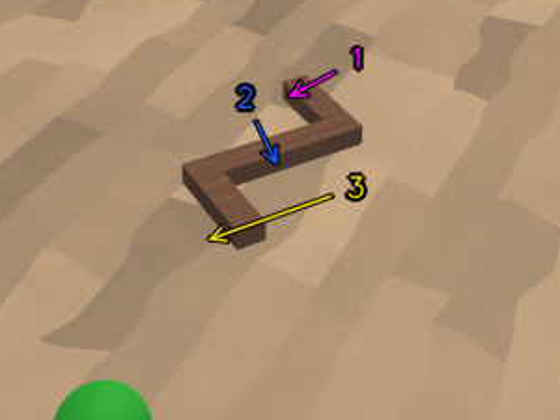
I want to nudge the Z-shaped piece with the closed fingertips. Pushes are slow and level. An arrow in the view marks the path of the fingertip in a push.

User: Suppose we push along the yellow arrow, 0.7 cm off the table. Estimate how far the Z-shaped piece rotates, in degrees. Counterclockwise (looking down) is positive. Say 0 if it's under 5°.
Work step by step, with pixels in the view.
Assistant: The push goes from (331, 195) to (210, 238).
In the view, it goes mostly left.
The center of mass is at (275, 153).
The push's line passes below the center of mass.
Pushing left, below the center of mass, turns it clockwise.
Answer: -19
